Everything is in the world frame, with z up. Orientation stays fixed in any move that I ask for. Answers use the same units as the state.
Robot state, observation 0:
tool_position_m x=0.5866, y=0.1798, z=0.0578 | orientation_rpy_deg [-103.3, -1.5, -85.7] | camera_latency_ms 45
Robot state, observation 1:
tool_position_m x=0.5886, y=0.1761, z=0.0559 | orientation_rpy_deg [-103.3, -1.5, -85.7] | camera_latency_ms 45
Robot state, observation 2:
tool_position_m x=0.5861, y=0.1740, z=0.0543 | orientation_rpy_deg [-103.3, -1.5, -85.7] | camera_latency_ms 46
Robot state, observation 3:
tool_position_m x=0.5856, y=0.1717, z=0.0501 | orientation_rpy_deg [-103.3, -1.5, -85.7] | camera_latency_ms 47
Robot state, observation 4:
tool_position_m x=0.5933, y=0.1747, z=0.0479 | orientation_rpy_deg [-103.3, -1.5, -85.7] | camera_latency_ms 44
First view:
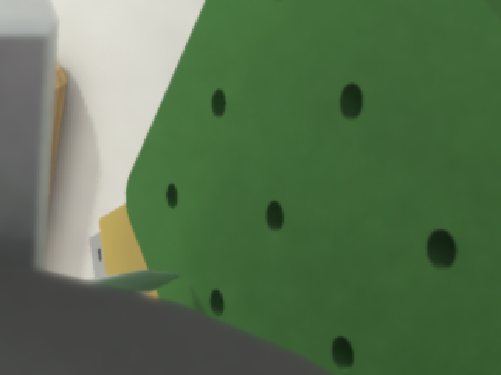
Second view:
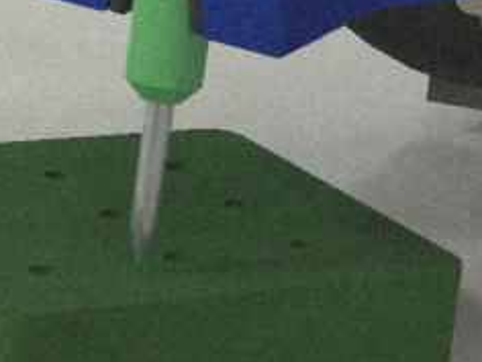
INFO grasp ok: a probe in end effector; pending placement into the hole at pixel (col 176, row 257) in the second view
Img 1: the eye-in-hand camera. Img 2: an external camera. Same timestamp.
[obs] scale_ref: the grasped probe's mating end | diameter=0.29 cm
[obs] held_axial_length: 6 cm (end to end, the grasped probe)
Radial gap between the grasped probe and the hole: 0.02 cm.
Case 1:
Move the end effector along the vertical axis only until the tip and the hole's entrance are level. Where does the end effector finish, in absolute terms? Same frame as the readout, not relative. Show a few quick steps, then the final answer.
Now at x=0.5933, y=0.1747, z=0.0479
Move by x=0.0000, y=0.0000, z=-0.0011
x: 0.5933 + 0.0000 = 0.5933
y: 0.1747 + 0.0000 = 0.1747
z: 0.0479 - 0.0011 = 0.0468
Answer: x=0.5933, y=0.1747, z=0.0468
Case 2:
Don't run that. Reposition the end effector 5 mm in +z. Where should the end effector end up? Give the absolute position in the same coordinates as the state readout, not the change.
x=0.5933, y=0.1747, z=0.0529
